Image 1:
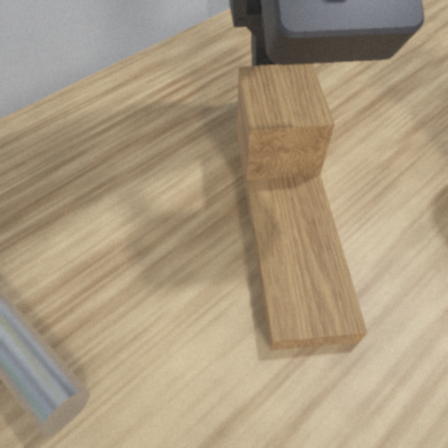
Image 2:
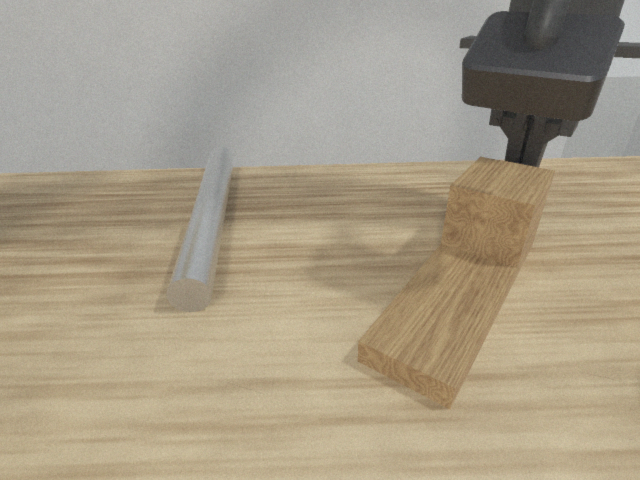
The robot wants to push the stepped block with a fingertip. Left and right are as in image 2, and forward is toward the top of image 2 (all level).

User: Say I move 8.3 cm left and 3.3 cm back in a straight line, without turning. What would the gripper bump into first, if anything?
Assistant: The stepped block
